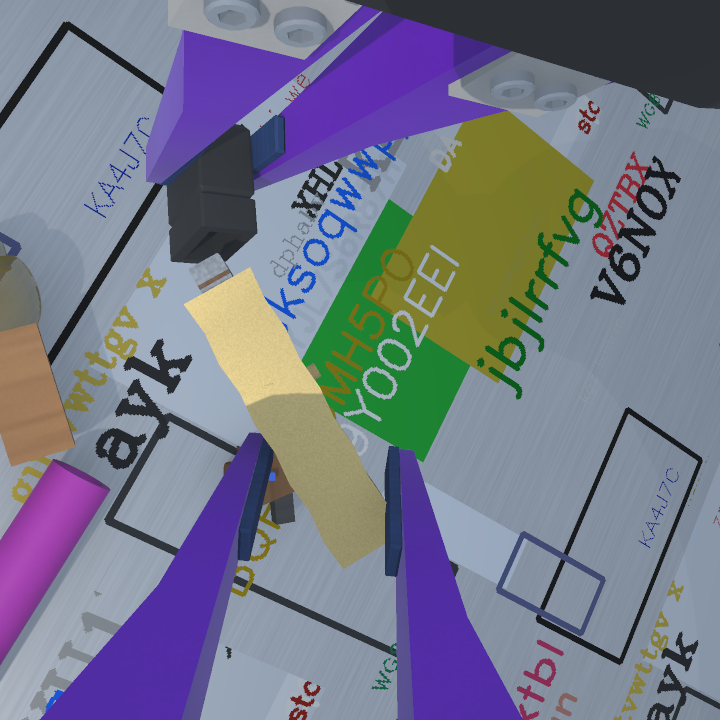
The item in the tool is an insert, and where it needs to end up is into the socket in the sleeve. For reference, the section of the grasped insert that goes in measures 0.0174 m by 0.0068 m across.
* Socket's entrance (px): [212, 247]
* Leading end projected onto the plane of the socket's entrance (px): [206, 244]
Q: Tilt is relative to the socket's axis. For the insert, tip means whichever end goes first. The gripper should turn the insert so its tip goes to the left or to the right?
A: So the tip goes to the right.
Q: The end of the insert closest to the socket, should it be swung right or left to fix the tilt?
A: It should be swung right.
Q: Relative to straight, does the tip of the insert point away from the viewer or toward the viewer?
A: toward
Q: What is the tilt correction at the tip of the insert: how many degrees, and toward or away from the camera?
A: 8.2° away from the camera
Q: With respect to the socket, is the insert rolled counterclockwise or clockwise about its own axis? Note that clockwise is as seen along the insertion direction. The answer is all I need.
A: Counterclockwise
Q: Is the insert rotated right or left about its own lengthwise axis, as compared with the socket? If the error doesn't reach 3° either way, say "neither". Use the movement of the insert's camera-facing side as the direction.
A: Left
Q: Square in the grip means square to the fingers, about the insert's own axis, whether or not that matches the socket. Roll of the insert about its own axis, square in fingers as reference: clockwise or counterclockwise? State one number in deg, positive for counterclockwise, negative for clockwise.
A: -5.2
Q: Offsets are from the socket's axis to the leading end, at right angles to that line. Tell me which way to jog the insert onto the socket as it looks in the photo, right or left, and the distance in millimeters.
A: Right, 1.1 millimeters
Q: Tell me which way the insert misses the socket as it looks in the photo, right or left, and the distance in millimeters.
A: Left, 1.1 millimeters
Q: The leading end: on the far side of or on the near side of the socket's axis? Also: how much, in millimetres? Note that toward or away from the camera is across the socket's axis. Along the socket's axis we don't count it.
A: 1.6 mm to the near side
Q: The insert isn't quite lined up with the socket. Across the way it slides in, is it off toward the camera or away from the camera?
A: toward
